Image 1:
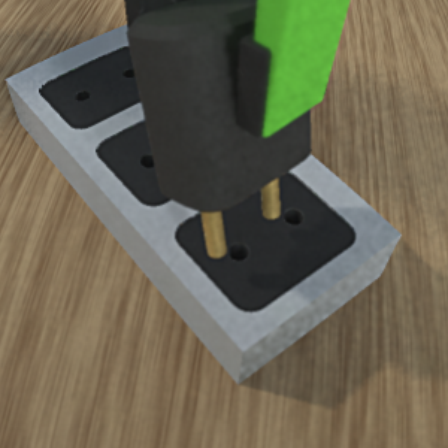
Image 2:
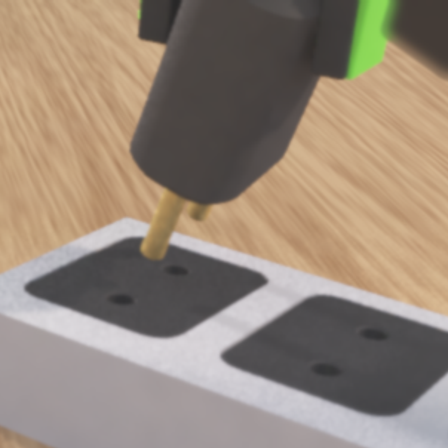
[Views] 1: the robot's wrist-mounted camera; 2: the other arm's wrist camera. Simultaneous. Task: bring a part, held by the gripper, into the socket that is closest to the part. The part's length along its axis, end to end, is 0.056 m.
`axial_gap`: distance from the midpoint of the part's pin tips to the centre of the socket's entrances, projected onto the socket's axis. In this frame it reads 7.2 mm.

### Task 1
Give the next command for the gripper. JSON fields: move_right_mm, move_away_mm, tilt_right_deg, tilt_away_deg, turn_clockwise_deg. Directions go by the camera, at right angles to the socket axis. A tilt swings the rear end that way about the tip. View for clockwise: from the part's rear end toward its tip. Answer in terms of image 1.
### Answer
{"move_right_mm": 5.3, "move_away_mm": 6.3, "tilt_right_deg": 10, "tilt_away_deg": -15, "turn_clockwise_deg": 7}
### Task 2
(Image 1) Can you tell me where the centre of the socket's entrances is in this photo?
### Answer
[267, 233]
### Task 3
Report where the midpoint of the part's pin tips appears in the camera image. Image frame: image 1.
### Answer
[245, 233]
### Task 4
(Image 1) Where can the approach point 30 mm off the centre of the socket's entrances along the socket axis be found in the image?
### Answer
[279, 151]
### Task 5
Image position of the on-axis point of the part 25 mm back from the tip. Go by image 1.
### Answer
[235, 142]
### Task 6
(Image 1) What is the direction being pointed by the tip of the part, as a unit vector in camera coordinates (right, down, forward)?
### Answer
[0.12, 0.68, 0.72]
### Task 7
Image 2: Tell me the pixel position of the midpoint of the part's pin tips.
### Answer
[174, 234]
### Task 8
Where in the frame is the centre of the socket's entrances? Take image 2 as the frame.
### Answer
[149, 283]
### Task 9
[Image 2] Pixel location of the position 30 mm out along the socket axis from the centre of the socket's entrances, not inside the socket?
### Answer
[166, 124]
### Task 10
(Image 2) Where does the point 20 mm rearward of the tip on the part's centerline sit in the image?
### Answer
[211, 144]
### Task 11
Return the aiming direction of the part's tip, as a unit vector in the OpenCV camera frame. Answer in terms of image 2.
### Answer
[-0.29, 0.72, 0.63]
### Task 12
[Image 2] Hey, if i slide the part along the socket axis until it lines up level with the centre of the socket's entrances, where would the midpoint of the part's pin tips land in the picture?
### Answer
[170, 270]
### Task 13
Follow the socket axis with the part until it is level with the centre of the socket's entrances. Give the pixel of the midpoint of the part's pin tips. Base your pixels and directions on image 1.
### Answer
[243, 250]
